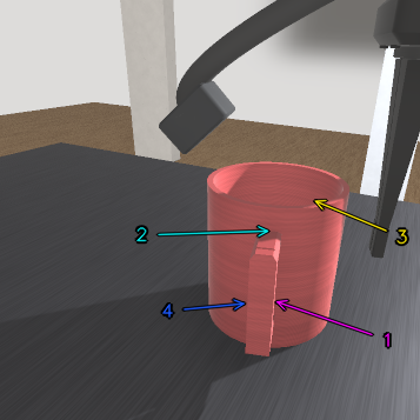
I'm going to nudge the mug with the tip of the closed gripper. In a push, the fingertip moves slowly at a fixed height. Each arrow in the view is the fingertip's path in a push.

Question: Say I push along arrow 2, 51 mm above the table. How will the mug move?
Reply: It slides, and turns clockwise by about 20° (seen from above).
